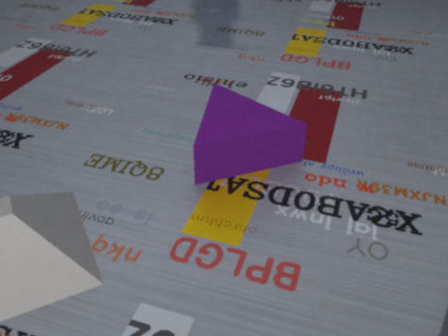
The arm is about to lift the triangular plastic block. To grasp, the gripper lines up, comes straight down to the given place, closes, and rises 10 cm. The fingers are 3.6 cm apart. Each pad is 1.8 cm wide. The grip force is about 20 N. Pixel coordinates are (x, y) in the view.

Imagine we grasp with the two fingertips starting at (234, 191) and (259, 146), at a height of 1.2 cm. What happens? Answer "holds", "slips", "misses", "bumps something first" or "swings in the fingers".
bumps something first
